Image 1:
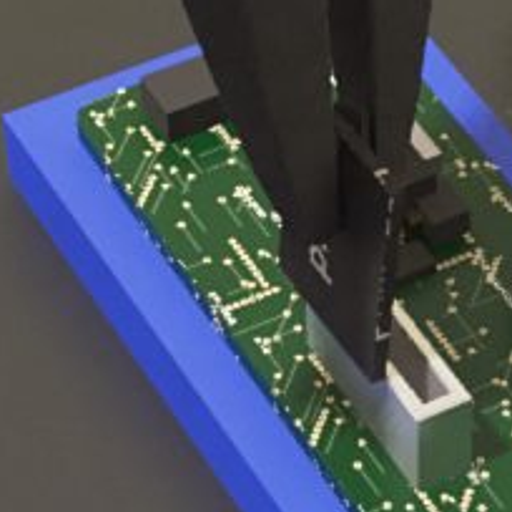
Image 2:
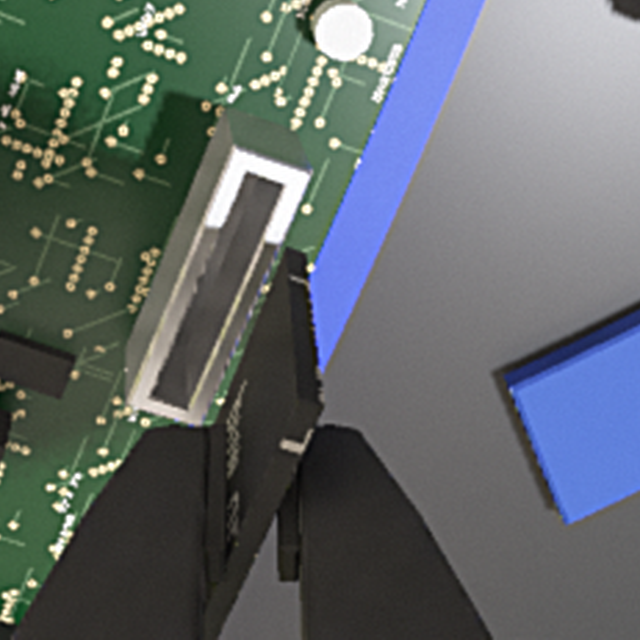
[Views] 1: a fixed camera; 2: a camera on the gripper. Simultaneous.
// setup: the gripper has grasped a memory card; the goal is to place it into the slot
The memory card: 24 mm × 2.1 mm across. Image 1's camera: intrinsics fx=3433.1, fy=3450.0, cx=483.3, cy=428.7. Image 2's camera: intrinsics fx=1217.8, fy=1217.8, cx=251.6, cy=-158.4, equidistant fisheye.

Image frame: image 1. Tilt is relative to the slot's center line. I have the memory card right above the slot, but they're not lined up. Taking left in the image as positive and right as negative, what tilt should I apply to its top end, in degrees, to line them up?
4.9°
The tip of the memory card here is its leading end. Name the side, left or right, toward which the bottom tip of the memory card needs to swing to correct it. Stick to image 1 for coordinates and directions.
right
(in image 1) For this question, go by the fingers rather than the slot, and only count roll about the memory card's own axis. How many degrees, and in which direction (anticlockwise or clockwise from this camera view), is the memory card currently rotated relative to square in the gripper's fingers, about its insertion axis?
19.7°, clockwise
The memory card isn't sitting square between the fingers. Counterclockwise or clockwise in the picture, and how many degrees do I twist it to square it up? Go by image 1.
Counterclockwise, 19.7°
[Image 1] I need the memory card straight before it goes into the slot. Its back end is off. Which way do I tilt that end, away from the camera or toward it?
Toward the camera.
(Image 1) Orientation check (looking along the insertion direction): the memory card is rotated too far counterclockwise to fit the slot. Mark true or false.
True
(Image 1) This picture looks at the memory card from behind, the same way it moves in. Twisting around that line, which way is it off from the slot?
Counterclockwise.
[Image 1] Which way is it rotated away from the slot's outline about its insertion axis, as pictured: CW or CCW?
CCW
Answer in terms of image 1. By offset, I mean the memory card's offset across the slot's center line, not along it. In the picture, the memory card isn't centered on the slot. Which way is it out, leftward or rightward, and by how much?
Leftward, 7.2 mm
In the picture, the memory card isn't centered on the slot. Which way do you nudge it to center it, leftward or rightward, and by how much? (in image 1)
Rightward, 7.2 mm
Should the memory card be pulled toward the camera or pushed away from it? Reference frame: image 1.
pulled
